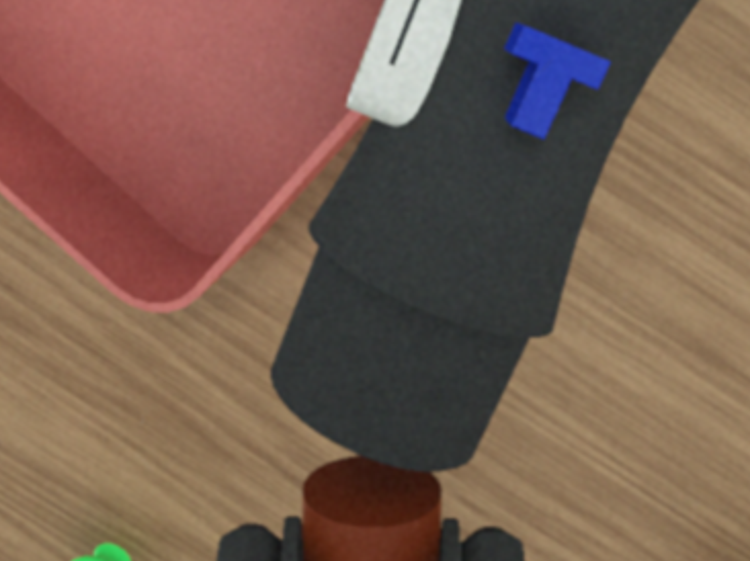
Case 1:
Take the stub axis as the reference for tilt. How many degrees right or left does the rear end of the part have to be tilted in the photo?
21° left.

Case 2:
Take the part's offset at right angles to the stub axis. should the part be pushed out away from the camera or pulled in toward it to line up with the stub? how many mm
pulled in toward the camera, 4.3 mm
